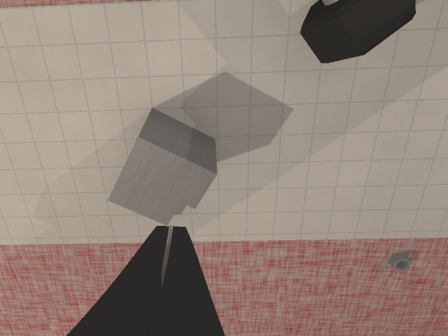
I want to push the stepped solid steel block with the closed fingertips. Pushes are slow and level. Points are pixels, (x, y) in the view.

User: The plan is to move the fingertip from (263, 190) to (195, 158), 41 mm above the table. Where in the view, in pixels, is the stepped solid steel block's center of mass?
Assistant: (165, 164)

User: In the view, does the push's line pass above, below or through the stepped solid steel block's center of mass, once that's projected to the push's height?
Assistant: Above it

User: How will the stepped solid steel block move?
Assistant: It slides, and turns counterclockwise by about 20° (seen from above).
